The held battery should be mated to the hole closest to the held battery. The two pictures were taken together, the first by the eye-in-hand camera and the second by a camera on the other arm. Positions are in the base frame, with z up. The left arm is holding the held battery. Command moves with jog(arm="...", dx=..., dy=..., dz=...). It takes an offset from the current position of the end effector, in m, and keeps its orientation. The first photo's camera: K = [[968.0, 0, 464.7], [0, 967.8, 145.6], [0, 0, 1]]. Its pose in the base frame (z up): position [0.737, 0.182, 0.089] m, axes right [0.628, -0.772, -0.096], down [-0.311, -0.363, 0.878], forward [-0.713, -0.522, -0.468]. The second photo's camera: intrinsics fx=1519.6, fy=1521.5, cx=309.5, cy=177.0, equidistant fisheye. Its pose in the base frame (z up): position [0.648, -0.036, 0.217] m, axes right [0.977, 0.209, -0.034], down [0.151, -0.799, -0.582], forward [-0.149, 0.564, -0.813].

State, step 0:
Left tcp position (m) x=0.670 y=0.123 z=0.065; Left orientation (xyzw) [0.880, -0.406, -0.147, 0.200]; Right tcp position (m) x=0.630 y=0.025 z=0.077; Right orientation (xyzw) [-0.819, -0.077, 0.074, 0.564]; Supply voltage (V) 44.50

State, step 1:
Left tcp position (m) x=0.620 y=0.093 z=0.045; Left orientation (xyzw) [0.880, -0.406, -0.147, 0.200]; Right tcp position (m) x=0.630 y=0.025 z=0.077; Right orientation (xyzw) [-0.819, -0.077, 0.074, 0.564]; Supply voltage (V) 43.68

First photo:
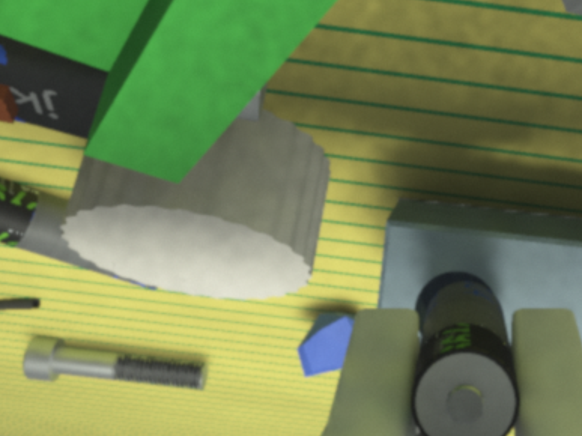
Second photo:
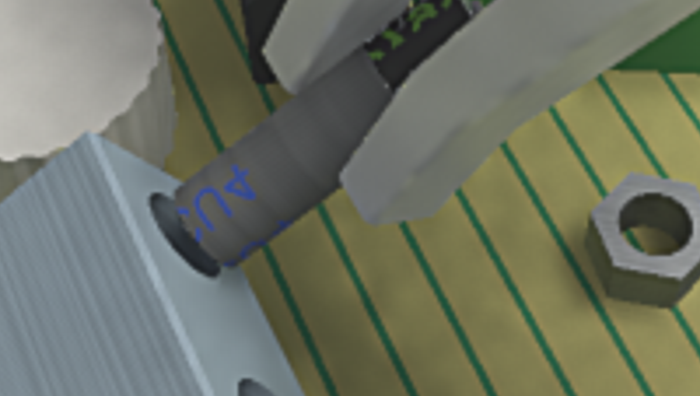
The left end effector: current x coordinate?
0.620 m
